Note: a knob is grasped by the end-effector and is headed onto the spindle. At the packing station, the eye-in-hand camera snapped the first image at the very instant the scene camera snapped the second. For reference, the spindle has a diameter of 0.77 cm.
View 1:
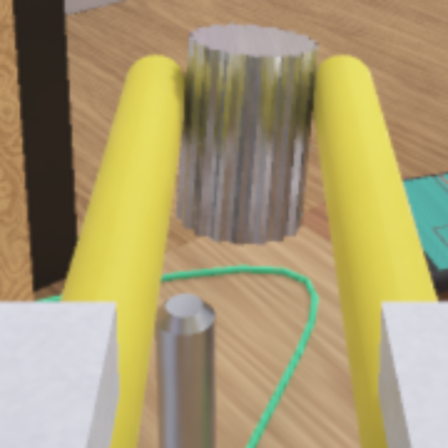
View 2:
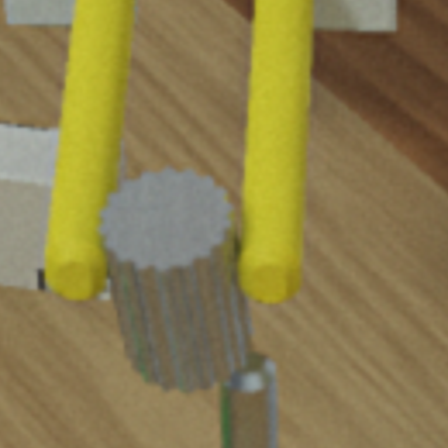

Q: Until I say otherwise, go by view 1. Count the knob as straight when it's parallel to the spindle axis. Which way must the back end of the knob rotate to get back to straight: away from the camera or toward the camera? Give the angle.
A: Toward the camera, 8°
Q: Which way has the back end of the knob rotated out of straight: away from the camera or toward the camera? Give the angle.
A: Away from the camera, 8°
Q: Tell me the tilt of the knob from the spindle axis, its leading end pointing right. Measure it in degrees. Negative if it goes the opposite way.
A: -5
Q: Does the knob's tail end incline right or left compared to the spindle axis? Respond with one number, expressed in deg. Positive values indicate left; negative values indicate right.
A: -5
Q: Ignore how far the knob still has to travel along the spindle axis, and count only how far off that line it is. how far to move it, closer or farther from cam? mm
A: closer, 6 mm
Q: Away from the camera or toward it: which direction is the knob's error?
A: Away from the camera.
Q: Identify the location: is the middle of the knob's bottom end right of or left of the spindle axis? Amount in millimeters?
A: right, 7 mm
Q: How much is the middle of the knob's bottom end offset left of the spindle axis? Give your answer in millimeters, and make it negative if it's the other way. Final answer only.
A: -7
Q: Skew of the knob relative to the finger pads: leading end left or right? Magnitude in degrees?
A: left, 5 degrees
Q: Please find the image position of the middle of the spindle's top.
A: [184, 305]
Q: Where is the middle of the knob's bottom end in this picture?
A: [238, 217]
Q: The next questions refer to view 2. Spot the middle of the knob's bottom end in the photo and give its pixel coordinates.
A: [189, 343]
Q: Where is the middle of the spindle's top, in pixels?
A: [246, 362]
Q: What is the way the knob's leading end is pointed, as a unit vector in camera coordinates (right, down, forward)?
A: [0.08, 0.53, 0.84]
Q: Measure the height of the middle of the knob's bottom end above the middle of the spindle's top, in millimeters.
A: 9 mm
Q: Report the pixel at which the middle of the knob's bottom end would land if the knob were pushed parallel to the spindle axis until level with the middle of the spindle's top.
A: [192, 394]
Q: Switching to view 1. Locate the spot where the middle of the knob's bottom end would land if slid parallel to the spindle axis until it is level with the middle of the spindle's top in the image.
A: [239, 276]
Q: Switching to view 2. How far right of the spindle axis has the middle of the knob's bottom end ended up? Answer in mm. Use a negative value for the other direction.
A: -7
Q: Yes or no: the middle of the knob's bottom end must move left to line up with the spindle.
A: no
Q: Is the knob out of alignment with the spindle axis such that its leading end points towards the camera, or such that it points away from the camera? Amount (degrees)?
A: away, 8 degrees
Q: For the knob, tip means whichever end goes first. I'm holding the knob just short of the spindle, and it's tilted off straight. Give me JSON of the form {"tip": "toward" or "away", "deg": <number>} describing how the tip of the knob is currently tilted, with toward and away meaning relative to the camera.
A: {"tip": "away", "deg": 8}
